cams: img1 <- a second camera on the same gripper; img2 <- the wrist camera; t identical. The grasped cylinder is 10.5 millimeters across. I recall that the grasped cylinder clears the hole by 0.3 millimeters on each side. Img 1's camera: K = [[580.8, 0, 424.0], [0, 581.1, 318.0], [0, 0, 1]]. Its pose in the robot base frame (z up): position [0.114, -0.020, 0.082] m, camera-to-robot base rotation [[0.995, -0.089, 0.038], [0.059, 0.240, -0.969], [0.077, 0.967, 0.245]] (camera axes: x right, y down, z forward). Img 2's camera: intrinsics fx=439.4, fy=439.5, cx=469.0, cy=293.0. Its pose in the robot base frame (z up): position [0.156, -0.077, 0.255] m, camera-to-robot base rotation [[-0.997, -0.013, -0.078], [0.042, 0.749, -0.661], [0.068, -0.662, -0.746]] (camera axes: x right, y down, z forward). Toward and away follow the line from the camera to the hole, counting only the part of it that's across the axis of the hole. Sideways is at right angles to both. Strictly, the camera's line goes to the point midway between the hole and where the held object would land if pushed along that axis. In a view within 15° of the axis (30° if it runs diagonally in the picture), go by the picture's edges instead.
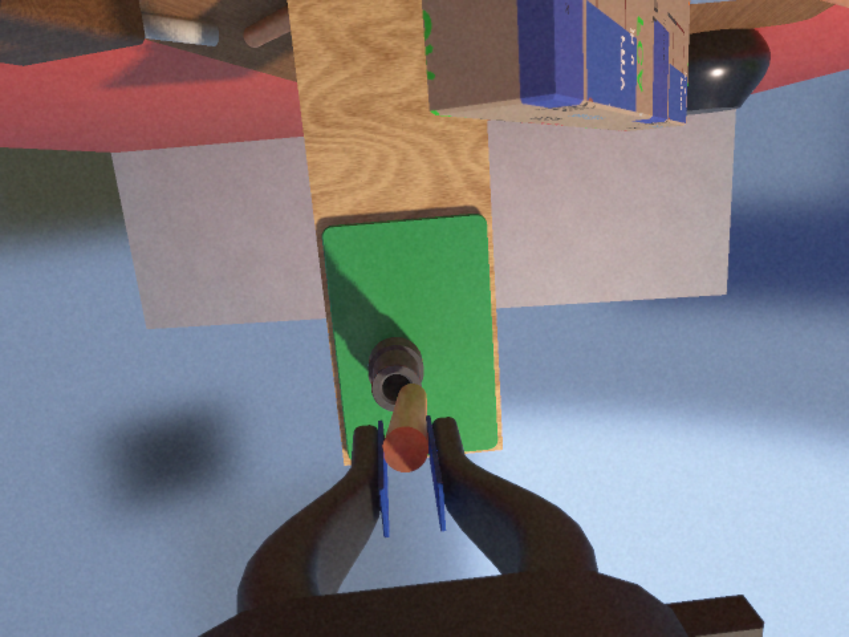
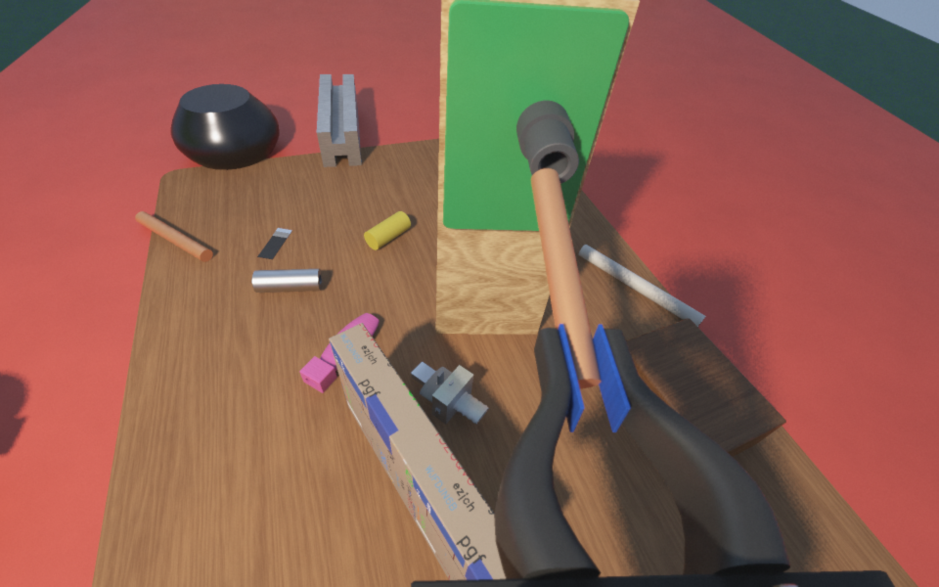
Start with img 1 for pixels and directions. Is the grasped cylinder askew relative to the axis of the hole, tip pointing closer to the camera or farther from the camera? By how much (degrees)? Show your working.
If it were straight, the grasped cylinder would be seen about 22° from end-on
It's seen about 8° from end-on
Its back end leans 22 - 8 = 14° closer to the camera, so its tip points farther from the camera
So: farther, 14°

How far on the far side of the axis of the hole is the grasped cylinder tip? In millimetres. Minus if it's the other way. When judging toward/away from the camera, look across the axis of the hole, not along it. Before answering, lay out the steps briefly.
Img 1: tip at (412, 397), hole at (396, 388)
Img 2: tip at (544, 178), hole at (554, 165)
Let g be the gap along the axis, d the offset away from img 1's camera, and s the offset to the right in img 1
s ≈ 5.6 mm
In img 1 it looks 3.5 mm out along the axis: 0.36 g + 0.93 d - 0.03 s = 3.5
In img 2 it looks 3.1 mm out along the axis: 0.57 g - 0.73 d - 0.38 s = 3.1
Solving: g = 9.5 mm, d = 0.3 mm
So: +0.3

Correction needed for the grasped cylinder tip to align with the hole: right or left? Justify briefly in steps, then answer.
Tip at (412, 397), hole at (396, 388)
Gap along the axis ≈ 9.7 mm
Pushed straight in, it lands at (411, 388)
Its miss has a component of 14.7 px right
Scale that way ≈ 2.62 px/mm
Offset = 14.7 / 2.62 = 5.6 mm
So: left

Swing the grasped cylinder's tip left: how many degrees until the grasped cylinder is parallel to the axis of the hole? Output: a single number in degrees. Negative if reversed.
+2
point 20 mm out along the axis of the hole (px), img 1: (397, 409)
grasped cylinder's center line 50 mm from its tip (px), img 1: (408, 424)
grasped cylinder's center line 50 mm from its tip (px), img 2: (566, 294)
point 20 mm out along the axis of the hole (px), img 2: (563, 196)
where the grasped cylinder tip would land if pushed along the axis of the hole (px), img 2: (540, 164)

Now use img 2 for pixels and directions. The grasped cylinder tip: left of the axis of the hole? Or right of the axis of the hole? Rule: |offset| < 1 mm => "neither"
left

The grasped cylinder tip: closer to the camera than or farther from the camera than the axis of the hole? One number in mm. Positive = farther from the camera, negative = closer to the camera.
-2.8

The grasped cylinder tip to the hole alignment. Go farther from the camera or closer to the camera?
farther
